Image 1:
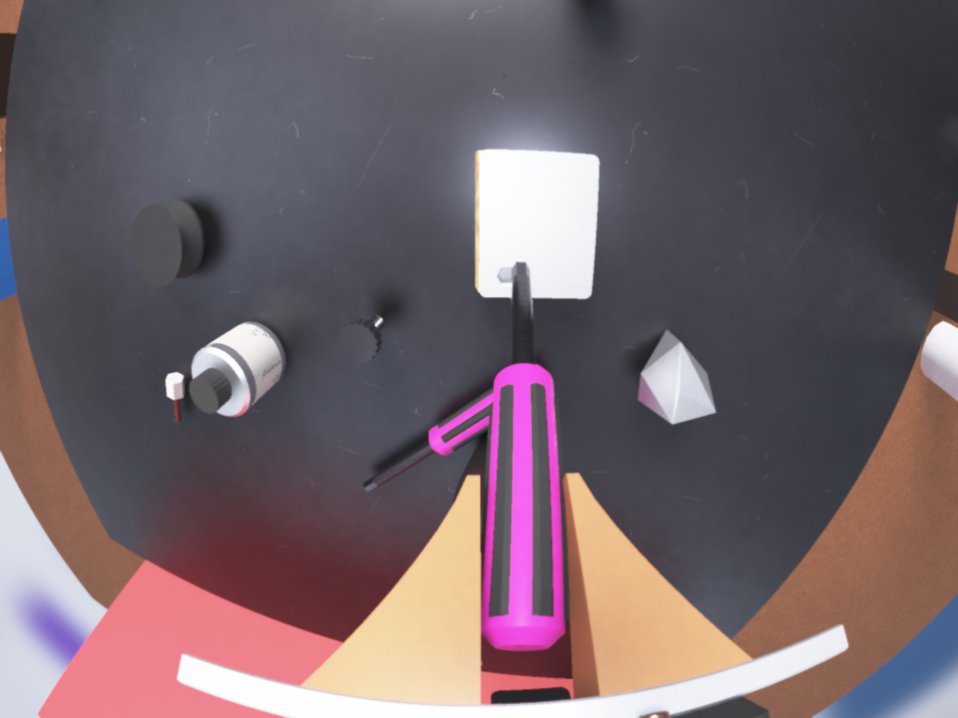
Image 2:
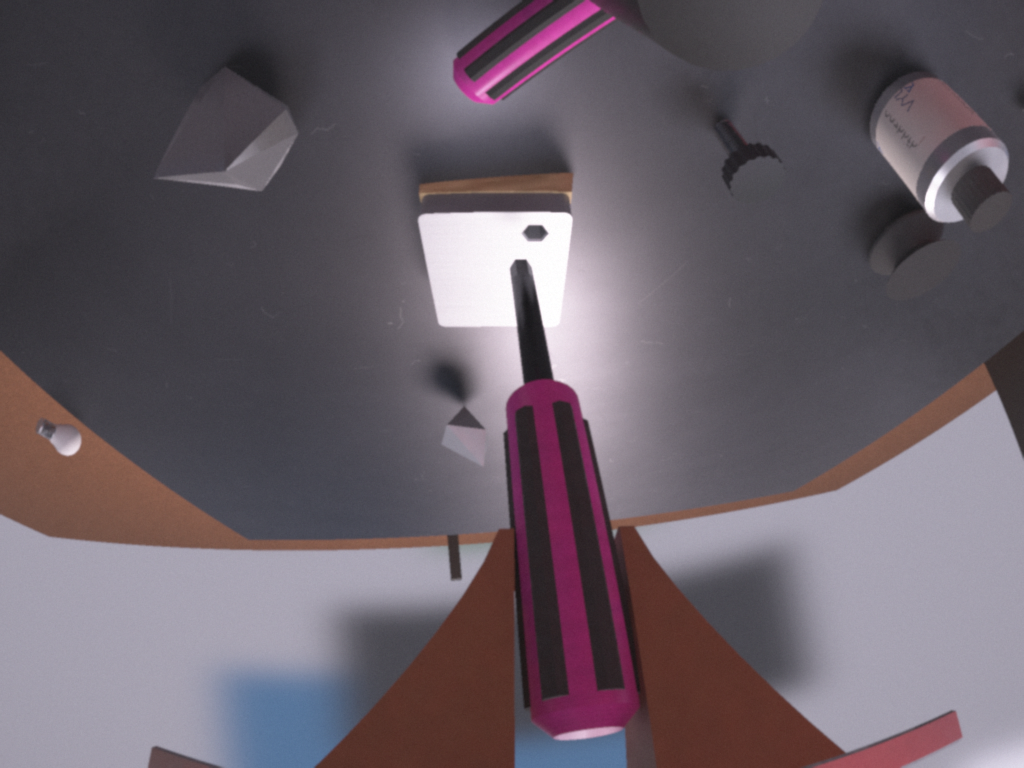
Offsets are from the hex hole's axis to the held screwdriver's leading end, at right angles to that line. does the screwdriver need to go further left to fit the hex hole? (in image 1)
yes
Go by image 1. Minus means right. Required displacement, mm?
4.6 mm
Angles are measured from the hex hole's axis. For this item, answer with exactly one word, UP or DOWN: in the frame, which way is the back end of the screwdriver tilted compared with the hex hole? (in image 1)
DOWN
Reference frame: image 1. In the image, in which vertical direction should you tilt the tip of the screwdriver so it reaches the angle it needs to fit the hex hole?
Down
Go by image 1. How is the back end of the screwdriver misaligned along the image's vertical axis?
Tilted down
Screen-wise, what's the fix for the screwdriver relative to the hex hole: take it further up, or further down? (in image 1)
Take it further down on the screen.
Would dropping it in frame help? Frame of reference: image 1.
Yes
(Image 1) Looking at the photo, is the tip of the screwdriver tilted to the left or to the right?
To the right.
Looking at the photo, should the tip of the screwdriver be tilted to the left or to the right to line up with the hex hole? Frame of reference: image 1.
To the left.
